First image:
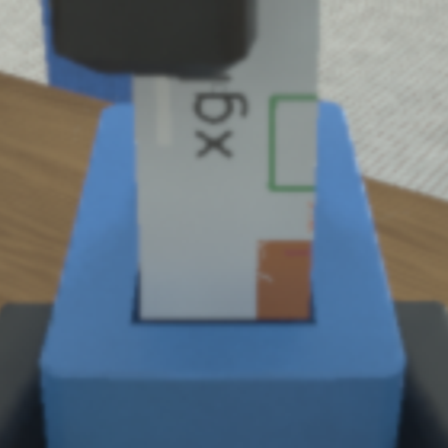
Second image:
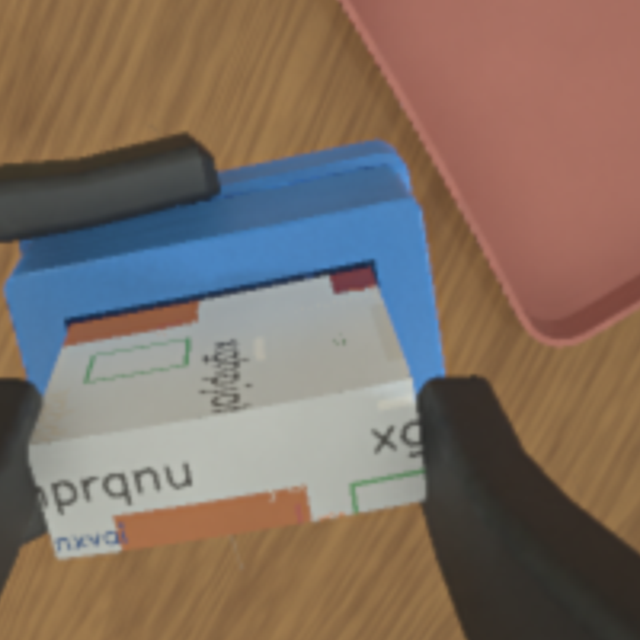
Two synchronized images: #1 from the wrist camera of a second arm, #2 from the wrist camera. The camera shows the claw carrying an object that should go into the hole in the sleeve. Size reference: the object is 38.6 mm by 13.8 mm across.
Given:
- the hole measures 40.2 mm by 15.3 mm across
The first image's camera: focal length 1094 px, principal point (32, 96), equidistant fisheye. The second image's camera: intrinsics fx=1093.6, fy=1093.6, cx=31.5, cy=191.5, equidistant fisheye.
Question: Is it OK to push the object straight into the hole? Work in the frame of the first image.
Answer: Yes. It's lined up and straight, so guide it straight in.
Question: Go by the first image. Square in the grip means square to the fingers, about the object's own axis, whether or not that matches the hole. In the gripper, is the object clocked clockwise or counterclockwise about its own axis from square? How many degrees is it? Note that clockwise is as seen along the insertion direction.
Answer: 10.9° counterclockwise
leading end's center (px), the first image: (225, 206)
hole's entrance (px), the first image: (223, 208)
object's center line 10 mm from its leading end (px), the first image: (224, 112)
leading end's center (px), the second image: (229, 347)
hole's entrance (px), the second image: (229, 345)
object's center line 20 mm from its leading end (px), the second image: (229, 417)
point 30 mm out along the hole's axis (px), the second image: (228, 456)
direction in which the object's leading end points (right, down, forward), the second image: [0.17, -0.25, 0.95]
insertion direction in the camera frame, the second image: [0.17, -0.25, 0.95]
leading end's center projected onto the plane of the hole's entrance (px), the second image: (229, 346)
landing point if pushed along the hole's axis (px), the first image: (225, 208)
